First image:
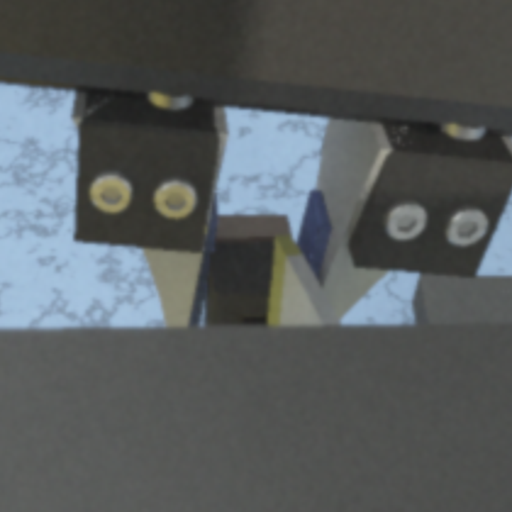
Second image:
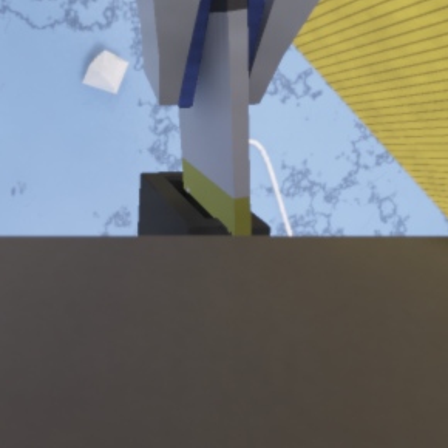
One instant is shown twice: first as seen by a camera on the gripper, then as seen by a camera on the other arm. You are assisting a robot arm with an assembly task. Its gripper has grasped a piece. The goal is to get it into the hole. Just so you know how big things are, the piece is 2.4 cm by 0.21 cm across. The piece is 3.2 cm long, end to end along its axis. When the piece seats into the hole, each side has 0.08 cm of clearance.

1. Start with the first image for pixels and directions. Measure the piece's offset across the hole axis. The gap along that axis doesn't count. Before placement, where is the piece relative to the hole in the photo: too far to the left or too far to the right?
It's too far to the right.
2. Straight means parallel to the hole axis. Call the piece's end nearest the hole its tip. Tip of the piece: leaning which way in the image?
Left
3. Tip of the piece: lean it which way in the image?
Right
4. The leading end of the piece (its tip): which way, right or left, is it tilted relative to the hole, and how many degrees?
Left, 8.8°
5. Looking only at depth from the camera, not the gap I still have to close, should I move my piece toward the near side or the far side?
Toward the far side.
